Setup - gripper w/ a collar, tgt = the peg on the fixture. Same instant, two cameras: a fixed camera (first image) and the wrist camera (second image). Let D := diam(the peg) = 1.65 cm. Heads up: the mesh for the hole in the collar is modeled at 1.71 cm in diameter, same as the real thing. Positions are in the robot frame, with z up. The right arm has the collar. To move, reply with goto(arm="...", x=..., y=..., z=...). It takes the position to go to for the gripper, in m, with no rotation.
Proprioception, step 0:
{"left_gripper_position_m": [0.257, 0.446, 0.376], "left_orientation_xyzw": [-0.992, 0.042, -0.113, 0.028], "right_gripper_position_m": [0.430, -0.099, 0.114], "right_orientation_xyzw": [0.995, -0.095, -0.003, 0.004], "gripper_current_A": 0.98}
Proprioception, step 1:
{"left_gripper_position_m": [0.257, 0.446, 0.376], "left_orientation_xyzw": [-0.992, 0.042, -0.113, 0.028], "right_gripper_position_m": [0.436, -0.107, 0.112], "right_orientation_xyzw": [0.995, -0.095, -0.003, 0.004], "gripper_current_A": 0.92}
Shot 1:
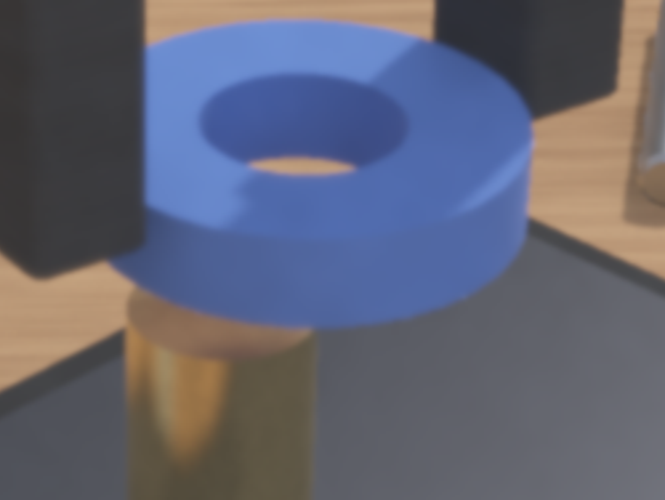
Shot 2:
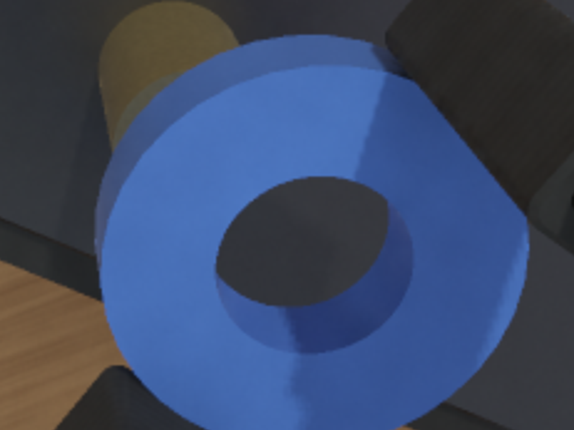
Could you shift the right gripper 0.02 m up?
goto(arm="right", x=0.436, y=-0.107, z=0.132)
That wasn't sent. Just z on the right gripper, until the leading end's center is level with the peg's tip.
goto(arm="right", x=0.436, y=-0.107, z=0.099)
